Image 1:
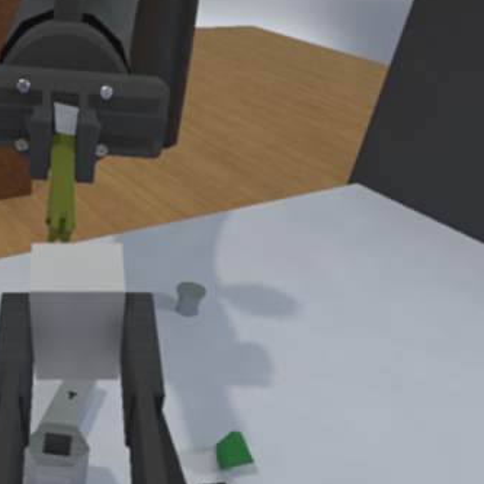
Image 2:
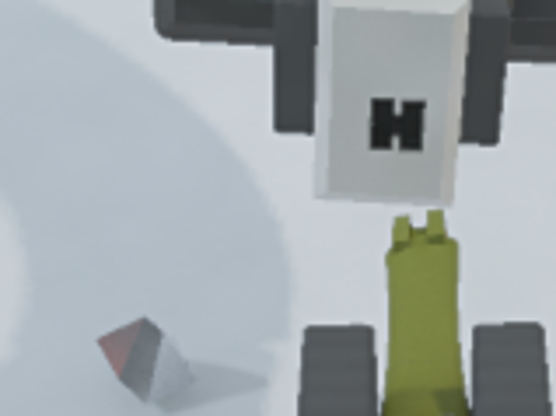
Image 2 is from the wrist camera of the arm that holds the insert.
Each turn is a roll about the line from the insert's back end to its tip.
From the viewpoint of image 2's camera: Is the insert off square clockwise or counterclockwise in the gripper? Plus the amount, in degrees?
Counterclockwise, 10°
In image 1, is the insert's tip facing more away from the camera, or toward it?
Toward
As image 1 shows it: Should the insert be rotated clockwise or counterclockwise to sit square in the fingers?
Counterclockwise
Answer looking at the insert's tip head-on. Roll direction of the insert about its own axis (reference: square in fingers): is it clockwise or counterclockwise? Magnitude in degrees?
Clockwise, 10°
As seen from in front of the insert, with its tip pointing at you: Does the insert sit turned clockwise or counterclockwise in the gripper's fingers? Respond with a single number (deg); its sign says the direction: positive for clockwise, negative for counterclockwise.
10
